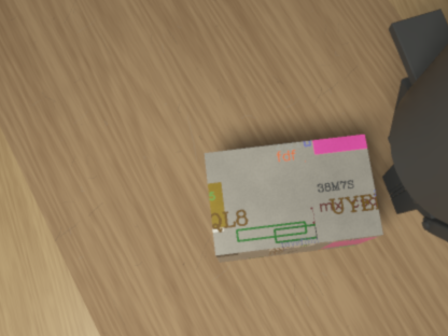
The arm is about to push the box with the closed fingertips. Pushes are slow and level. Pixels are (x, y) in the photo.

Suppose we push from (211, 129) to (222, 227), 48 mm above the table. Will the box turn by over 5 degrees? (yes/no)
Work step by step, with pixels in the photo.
In the photo, it goes mostly down.
The center of mass is at (286, 203).
The push's line passes left of the center of mass.
Pushing down, left of the center of mass, turns it counterclockwise.
Answer: yes
